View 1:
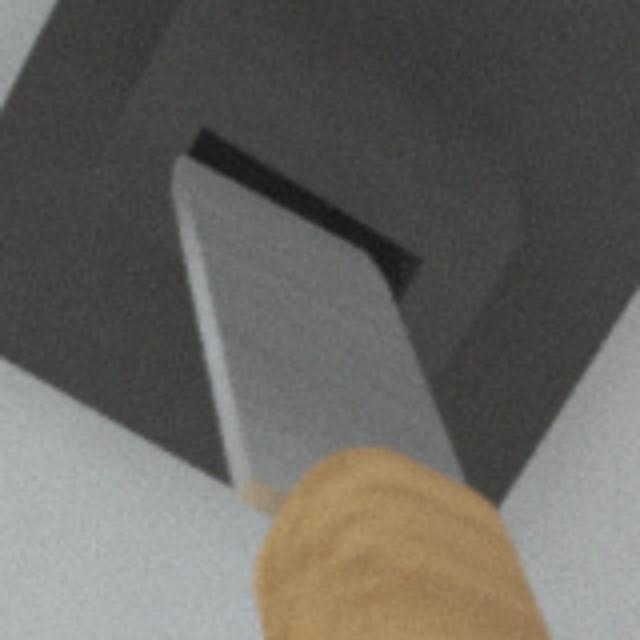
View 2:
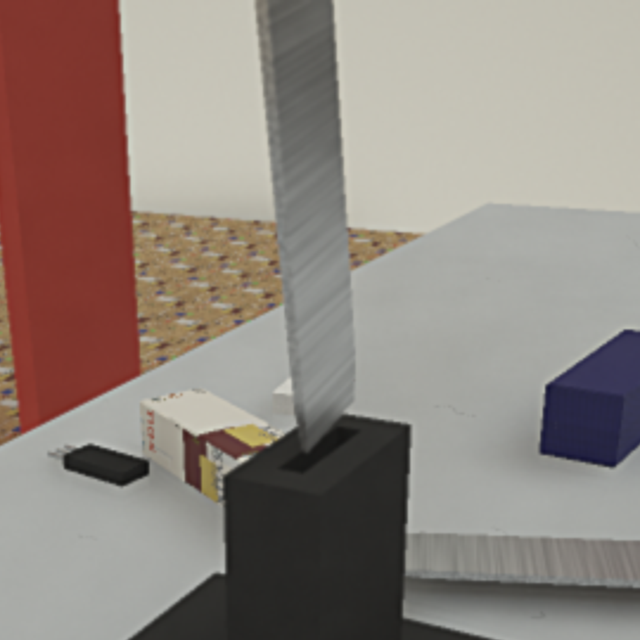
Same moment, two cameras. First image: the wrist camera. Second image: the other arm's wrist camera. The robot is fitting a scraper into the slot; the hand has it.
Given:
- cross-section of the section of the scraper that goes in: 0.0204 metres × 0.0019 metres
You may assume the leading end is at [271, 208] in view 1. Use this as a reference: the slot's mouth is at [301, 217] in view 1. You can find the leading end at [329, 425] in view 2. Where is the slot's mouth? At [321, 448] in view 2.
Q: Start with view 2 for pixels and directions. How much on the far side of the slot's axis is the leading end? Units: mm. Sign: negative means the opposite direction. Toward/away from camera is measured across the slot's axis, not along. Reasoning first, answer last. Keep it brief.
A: View 2: leading end at [329, 425], slot at [321, 448]
View 1: leading end at [271, 208], slot at [301, 217]
Let g be the gap along the axis, d the offset away from view 2's camera, and s the offset to the right in view 2
s ≈ 1.3 mm
In view 2 it looks 4.1 mm out along the axis: 0.93 g + 0.36 d = 4.1
In view 1 it looks -2.8 mm across the axis (right is positive): -0.99 d - 0.16 s = -2.8
Solving: g = 3.4 mm, d = 2.6 mm
Answer: 2.6
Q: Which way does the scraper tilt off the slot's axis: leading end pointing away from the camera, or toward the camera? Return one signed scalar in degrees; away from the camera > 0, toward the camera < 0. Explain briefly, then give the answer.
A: If it were straight, the scraper would be seen about 70° from end-on
It's seen about 61° from end-on
Its back end leans 70 - 61 = 9° toward the camera, so its leading end points away from the camera
Answer: 9
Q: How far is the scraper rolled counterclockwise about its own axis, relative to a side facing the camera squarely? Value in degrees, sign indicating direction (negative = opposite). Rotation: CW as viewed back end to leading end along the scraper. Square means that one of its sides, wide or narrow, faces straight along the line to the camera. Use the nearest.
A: -28
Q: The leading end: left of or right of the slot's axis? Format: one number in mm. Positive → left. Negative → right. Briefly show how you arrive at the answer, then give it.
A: Leading end at [329, 425], slot at [321, 448]
Gap along the axis ≈ 3.4 mm
Pushed straight in, it lands at [328, 443]
Its miss has a component of 7.4 px right
Scale that way ≈ 5.73 px/mm
Offset = 7.4 / 5.73 = 1.3 mm
Answer: -1.3
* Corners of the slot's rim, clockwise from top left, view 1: [202, 125], [424, 260], [397, 305], [176, 173]
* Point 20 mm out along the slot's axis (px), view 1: [290, 269]
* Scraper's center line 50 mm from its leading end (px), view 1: [336, 417]
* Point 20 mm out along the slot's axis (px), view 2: [322, 336]
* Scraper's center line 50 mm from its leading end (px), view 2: [306, 135]
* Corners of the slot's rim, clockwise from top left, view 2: [276, 468], [337, 426], [362, 430], [303, 473]
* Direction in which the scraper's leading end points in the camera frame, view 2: [0.14, 0.80, 0.58]
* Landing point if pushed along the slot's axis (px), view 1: [273, 200]
